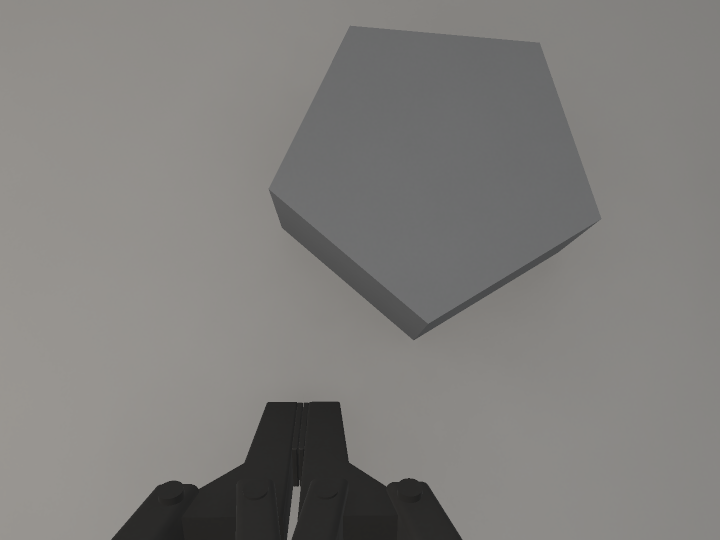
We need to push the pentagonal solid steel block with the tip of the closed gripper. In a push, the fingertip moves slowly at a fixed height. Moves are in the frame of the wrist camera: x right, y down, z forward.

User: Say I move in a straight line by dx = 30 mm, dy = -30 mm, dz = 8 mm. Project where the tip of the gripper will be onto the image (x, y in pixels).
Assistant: (429, 288)

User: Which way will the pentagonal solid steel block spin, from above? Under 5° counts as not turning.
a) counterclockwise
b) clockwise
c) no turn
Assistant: a
